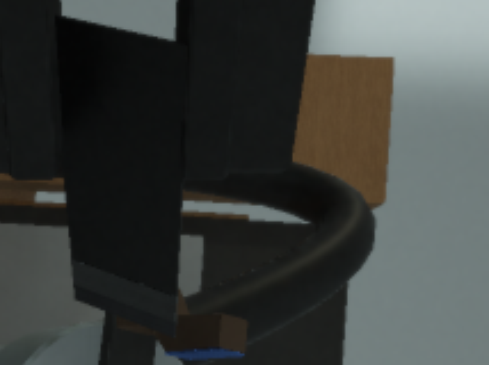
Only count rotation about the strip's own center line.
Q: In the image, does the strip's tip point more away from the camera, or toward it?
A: away
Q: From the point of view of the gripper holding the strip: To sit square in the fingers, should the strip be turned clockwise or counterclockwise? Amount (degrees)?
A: counterclockwise, 29 degrees
